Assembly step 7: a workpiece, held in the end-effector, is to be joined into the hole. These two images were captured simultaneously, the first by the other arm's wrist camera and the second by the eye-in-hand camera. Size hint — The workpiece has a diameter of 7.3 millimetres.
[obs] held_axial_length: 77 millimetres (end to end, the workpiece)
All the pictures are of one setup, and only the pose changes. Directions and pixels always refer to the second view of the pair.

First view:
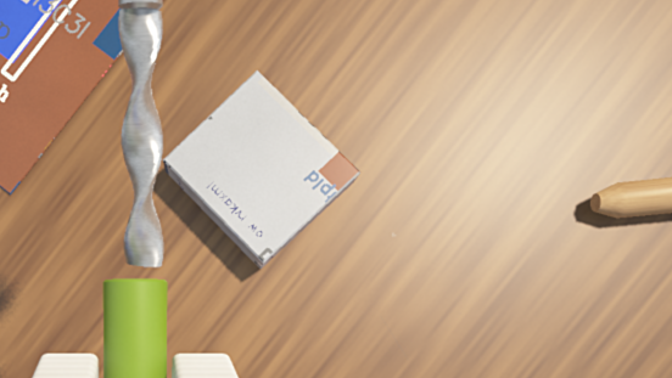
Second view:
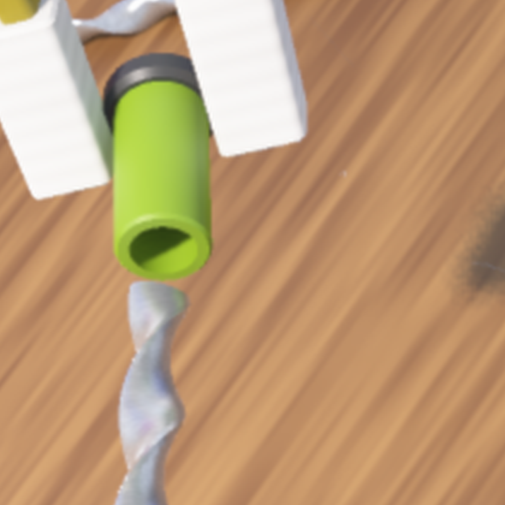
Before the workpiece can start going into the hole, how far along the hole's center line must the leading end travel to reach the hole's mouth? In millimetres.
3 mm

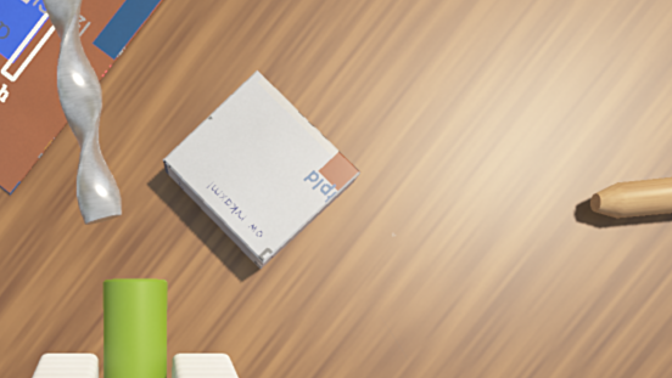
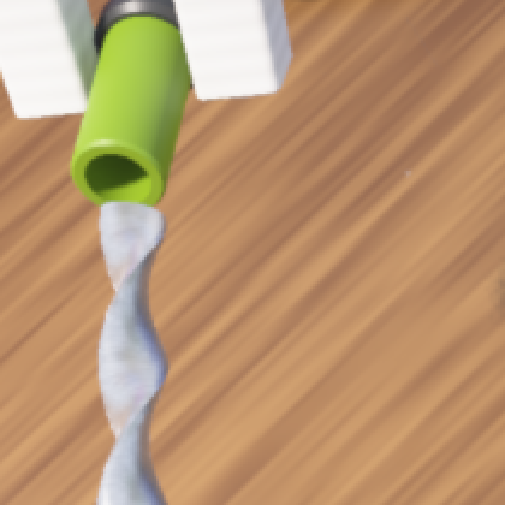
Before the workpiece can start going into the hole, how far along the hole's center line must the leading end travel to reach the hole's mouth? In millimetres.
10 mm

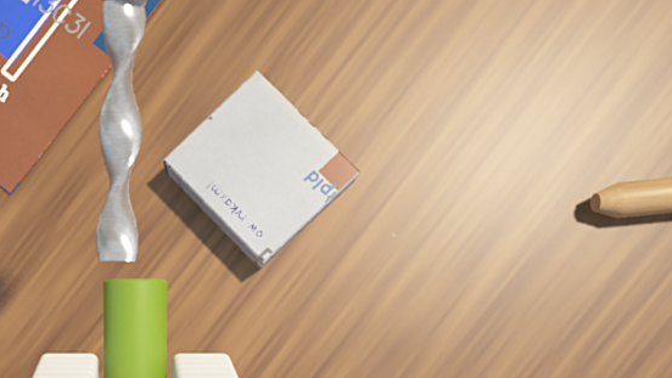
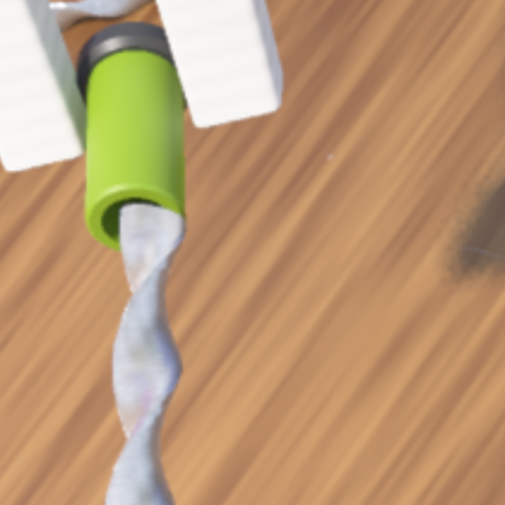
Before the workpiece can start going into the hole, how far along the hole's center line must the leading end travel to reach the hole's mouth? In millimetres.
3 mm

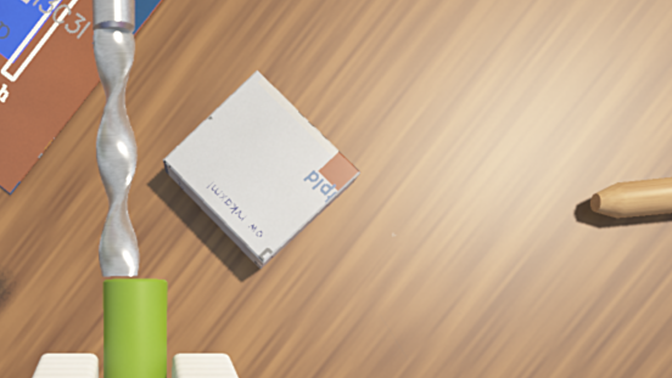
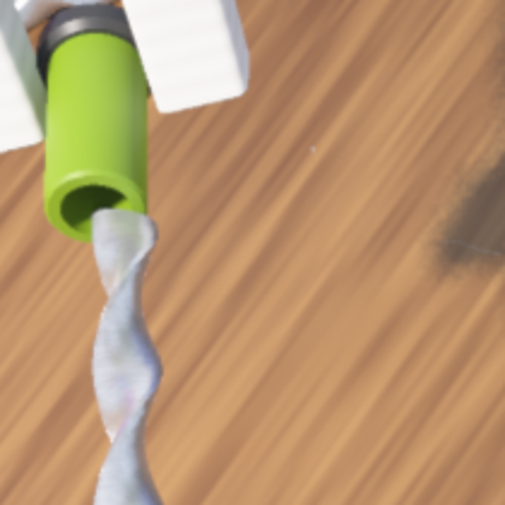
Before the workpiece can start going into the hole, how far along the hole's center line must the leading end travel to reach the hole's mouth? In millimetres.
1 mm

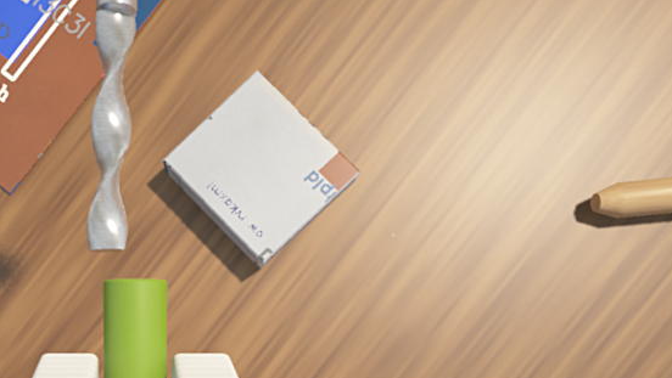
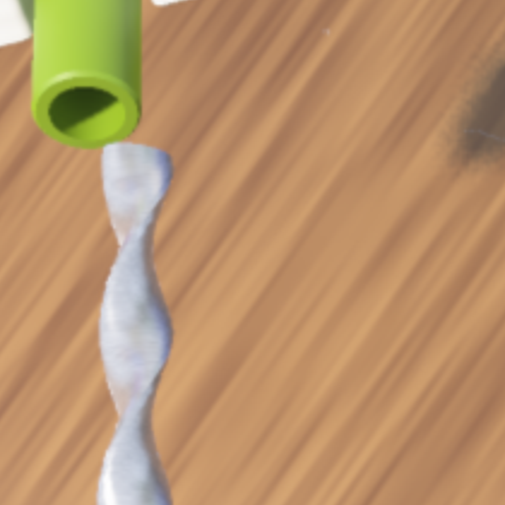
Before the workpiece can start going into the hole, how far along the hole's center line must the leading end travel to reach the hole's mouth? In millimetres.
5 mm
